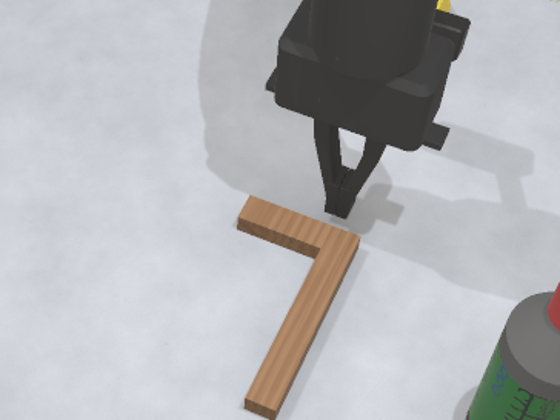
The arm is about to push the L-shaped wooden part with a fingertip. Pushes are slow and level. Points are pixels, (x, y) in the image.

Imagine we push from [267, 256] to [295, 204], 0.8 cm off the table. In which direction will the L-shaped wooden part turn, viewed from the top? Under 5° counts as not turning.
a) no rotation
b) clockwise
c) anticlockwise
b
